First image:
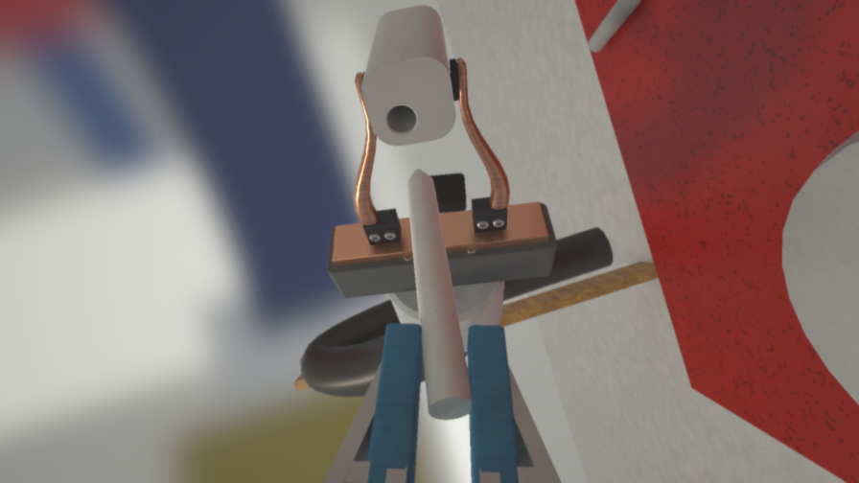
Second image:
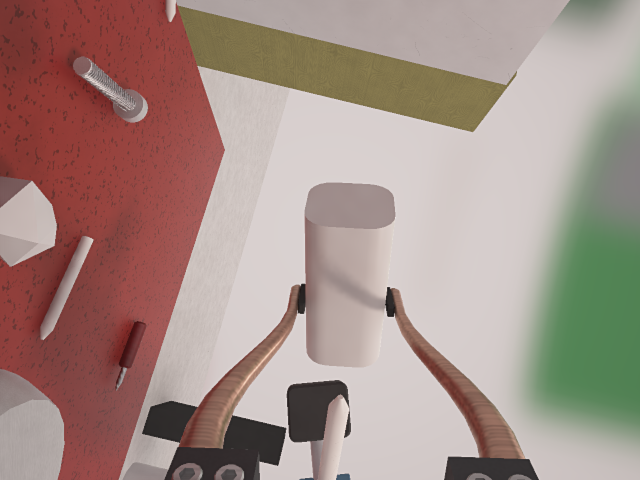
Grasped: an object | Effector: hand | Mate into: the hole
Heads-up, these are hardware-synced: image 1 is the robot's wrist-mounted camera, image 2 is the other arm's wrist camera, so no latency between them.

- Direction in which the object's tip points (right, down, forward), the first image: [-0.09, -0.66, 0.74]
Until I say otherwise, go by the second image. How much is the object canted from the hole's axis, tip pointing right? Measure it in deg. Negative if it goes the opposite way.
4
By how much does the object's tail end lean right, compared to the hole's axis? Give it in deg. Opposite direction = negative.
-4
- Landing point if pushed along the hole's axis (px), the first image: [418, 144]
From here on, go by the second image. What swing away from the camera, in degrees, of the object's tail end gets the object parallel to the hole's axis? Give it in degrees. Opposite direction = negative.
1
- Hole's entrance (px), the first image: [401, 120]
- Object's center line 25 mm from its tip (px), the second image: [334, 434]
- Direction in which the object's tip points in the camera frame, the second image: [0.09, -0.83, -0.55]
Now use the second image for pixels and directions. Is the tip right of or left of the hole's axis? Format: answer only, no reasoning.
Left
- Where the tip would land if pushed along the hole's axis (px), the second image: [342, 368]
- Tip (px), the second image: [340, 396]
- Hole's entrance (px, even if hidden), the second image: [352, 348]
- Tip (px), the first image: [418, 171]
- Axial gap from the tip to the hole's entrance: 17 mm
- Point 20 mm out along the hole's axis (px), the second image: [350, 381]
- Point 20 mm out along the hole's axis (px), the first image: [400, 150]
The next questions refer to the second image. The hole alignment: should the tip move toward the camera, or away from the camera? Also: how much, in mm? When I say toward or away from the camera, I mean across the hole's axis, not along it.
Away, 10 mm
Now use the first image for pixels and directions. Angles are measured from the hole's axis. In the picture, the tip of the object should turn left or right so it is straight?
right
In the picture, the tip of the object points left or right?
left
